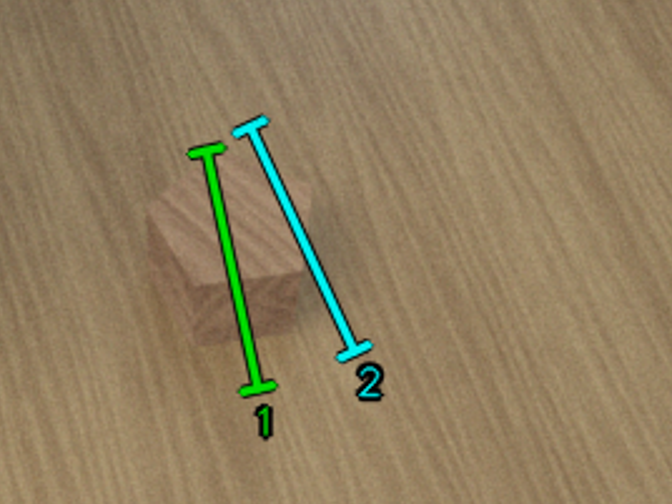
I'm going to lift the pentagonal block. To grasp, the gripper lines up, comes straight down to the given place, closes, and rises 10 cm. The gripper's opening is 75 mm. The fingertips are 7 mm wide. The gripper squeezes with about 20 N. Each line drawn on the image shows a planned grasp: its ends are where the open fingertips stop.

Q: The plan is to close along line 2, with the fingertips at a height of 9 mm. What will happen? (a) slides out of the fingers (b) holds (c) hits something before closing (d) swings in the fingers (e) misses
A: a
